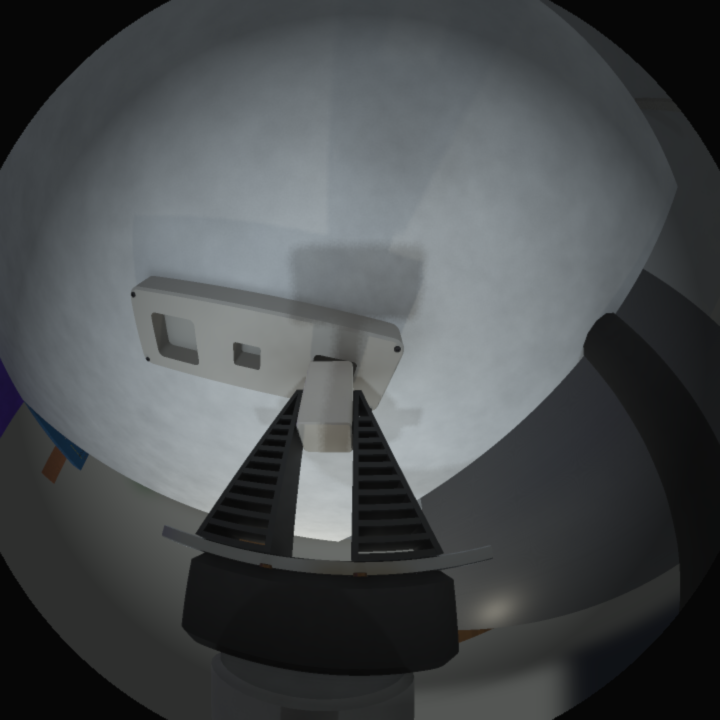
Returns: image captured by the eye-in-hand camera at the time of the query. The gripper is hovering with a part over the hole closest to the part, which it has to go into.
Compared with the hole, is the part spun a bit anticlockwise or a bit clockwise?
anticlockwise
